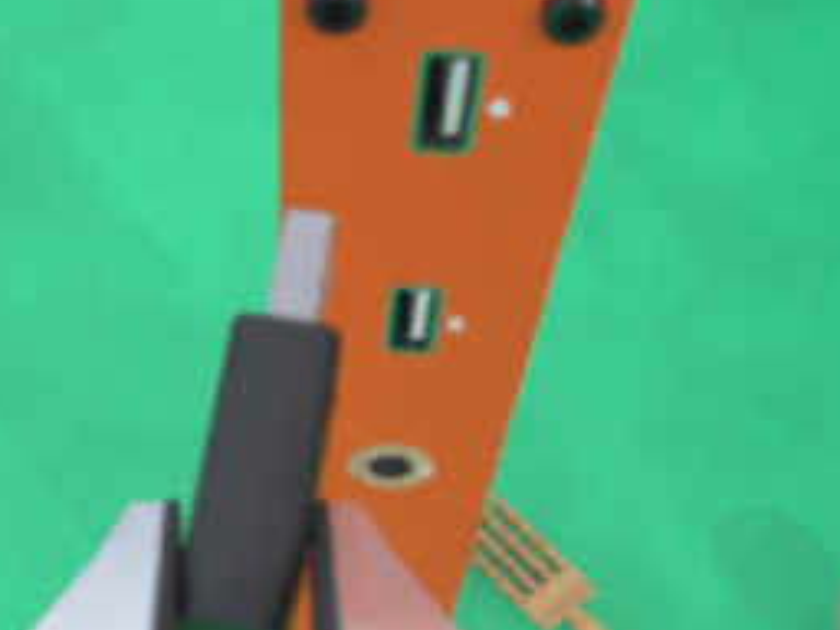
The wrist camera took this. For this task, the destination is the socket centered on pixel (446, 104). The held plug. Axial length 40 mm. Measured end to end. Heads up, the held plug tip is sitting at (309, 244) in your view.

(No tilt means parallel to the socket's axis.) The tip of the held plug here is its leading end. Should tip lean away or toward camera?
away
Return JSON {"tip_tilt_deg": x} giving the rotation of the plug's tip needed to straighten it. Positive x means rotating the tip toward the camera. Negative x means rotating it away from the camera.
{"tip_tilt_deg": -9}
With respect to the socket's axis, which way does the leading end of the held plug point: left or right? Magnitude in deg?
right, 7°
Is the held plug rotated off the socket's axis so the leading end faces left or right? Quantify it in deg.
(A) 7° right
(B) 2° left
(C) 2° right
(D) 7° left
A
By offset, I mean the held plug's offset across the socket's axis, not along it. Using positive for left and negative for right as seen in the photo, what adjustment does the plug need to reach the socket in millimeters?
-12.9 mm
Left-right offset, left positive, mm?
12.9 mm
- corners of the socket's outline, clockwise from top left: (428, 54), (480, 57), (463, 149), (415, 147)
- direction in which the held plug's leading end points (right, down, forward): [0.19, -0.94, 0.30]
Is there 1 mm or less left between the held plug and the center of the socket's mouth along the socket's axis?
no
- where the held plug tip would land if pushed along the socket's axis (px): (320, 101)
